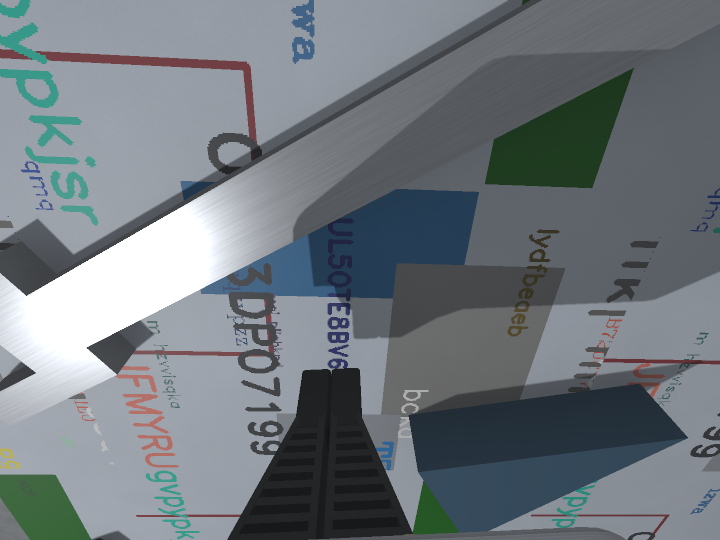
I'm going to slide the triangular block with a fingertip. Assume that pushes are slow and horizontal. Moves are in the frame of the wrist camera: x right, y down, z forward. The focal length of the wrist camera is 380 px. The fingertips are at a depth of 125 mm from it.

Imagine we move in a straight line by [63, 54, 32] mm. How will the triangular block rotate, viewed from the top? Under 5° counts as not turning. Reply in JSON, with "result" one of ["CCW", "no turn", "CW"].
{"result": "CCW"}

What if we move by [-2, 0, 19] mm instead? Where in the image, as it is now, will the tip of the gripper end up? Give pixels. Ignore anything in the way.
[332, 372]

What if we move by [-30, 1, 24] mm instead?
[261, 371]

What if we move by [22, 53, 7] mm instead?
[397, 533]
